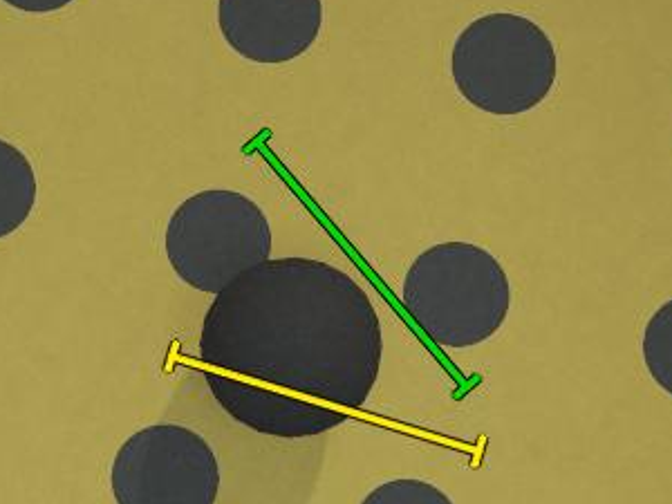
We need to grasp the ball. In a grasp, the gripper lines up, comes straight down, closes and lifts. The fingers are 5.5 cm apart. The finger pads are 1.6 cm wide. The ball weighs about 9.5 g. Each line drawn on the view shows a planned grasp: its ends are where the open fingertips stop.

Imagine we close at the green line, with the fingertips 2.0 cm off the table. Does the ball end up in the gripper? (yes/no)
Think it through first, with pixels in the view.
Open fingertips: [256, 141] and [466, 386]
Way in: clear.
The fingers overlap it by 0.7 cm from their tips.
They meet a corner or a slope.
That's too steep for friction to hold.
Answer: no
